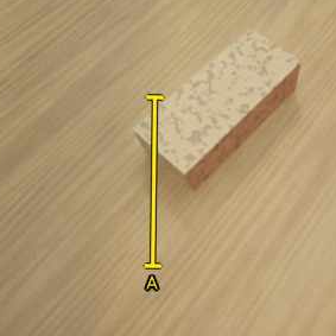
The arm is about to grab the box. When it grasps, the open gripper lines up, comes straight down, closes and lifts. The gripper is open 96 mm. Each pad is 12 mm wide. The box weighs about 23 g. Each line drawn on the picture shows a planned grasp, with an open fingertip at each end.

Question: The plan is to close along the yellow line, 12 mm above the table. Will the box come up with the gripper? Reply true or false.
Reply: false
